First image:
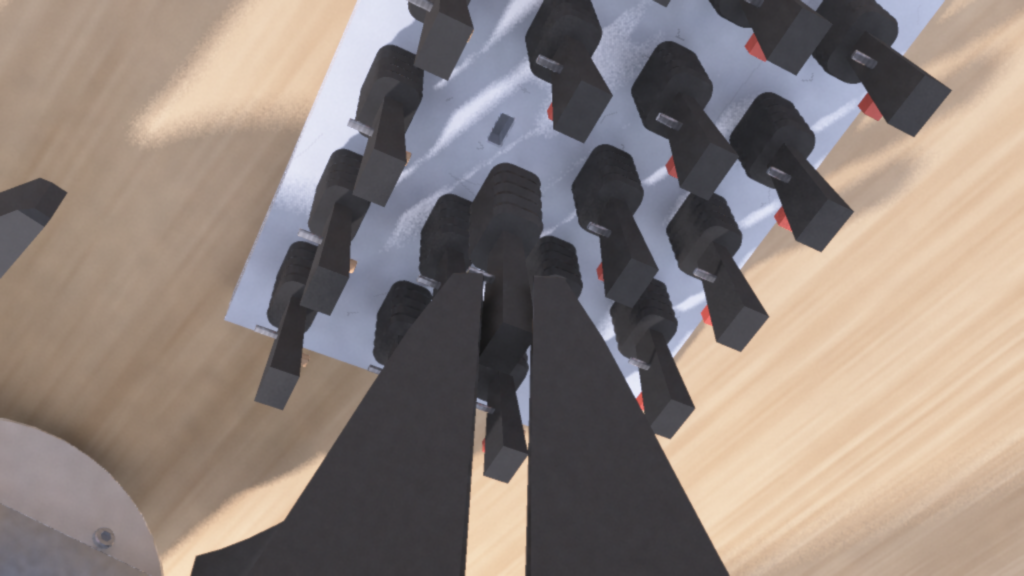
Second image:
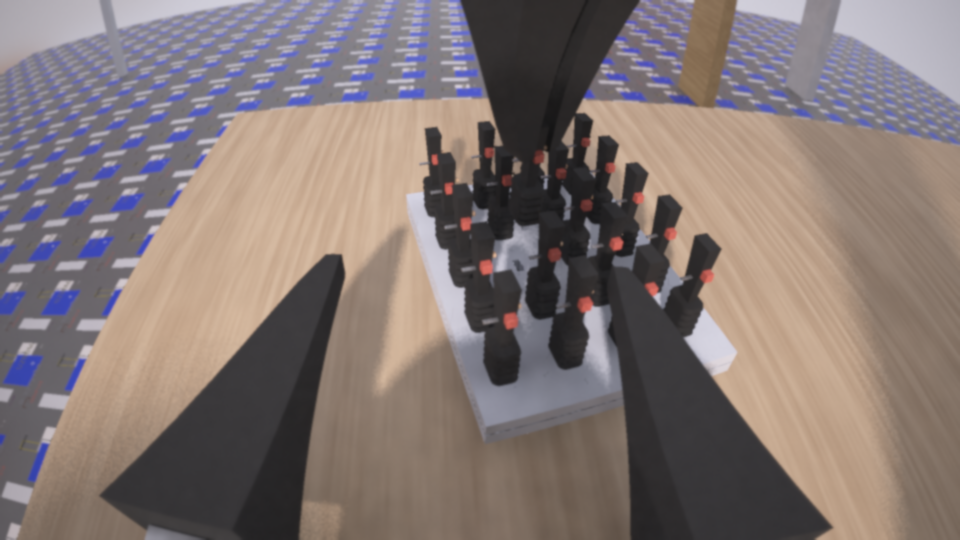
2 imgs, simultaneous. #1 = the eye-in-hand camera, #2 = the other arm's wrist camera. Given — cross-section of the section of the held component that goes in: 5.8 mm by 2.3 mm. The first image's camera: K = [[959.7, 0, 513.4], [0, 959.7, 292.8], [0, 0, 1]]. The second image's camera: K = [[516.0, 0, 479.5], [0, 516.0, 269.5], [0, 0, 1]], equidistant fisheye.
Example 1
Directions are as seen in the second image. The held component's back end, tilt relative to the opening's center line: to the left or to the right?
right
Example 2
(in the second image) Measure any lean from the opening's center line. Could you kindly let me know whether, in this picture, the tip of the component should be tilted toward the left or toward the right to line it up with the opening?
The tip should be tilted toward the right.
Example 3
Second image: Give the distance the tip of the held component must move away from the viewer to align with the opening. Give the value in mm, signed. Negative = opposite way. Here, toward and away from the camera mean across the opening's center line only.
0
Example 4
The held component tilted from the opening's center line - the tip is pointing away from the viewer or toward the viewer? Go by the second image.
away
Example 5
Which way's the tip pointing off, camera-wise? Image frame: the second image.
Away from the camera.
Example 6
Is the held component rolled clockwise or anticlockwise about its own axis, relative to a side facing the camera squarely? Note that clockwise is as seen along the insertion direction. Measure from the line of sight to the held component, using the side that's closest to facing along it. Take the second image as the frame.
anticlockwise
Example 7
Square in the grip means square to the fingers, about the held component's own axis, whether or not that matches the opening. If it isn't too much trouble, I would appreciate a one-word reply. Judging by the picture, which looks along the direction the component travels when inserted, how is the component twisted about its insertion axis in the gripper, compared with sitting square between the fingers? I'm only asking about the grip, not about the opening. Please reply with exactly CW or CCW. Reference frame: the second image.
CW
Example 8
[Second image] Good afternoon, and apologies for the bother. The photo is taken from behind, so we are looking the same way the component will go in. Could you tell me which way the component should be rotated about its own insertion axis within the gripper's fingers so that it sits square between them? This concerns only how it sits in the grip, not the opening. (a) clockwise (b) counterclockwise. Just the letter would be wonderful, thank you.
b
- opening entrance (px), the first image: (501, 130)
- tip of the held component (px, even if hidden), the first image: (504, 180)
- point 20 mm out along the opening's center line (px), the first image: (505, 180)
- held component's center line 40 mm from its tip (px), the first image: (506, 334)
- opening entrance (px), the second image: (518, 265)
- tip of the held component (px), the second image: (522, 225)
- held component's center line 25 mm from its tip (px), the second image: (530, 168)
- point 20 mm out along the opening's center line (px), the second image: (522, 223)
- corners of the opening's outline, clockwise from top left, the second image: (512, 260), (519, 259), (524, 269), (518, 271)
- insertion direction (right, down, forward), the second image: [-0.02, 0.75, 0.66]
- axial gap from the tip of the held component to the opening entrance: 19 mm
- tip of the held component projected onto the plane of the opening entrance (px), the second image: (518, 265)
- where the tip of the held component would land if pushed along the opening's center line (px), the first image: (500, 131)
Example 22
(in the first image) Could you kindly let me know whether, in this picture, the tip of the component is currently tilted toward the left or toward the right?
The tip is tilted toward the right.
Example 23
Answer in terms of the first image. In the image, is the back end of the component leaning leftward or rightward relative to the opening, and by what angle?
Leftward, 3°
